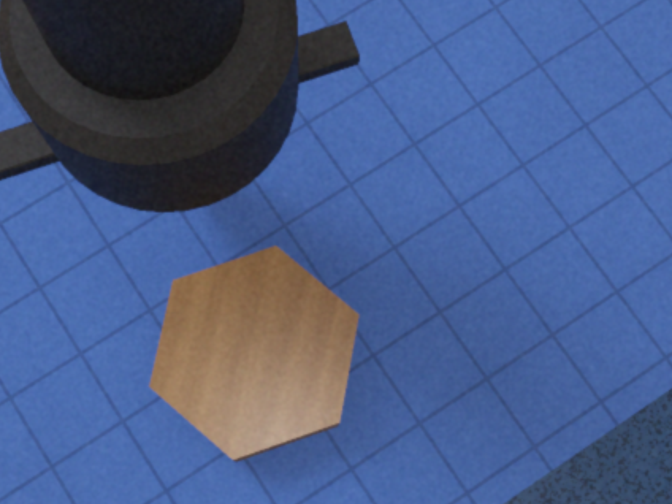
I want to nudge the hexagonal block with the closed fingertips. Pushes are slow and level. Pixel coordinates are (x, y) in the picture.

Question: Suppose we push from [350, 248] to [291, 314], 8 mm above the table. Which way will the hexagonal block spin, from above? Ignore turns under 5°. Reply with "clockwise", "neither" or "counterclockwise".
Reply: neither
